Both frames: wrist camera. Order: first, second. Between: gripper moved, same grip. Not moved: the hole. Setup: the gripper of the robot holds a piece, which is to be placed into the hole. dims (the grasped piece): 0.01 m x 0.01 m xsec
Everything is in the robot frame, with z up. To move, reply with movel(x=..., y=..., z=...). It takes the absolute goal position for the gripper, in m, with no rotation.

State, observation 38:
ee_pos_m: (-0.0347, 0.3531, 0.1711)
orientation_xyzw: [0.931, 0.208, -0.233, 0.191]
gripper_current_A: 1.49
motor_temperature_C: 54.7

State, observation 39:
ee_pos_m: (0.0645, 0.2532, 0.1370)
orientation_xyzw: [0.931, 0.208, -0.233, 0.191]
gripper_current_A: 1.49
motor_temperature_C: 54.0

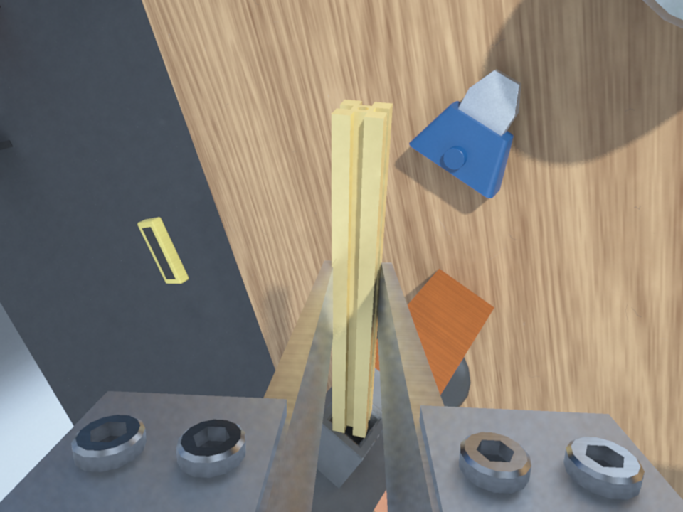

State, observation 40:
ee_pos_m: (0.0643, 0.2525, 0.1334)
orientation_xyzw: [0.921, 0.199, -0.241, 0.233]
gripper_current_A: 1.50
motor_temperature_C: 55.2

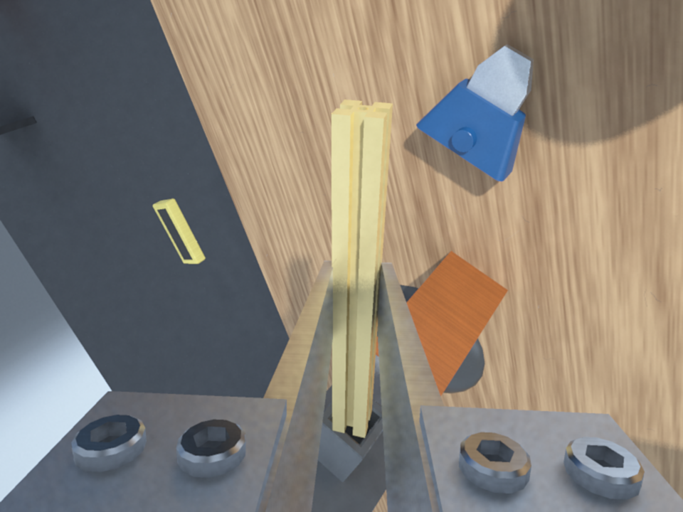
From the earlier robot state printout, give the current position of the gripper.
(0.0643, 0.2525, 0.1334)
